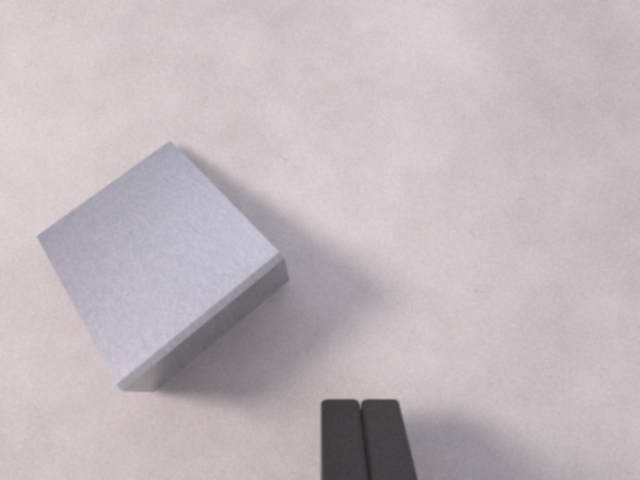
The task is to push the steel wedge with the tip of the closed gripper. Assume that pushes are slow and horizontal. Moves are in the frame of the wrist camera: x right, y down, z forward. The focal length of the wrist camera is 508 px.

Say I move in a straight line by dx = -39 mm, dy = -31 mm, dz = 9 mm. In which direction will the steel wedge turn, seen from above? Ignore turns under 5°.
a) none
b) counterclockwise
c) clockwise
a
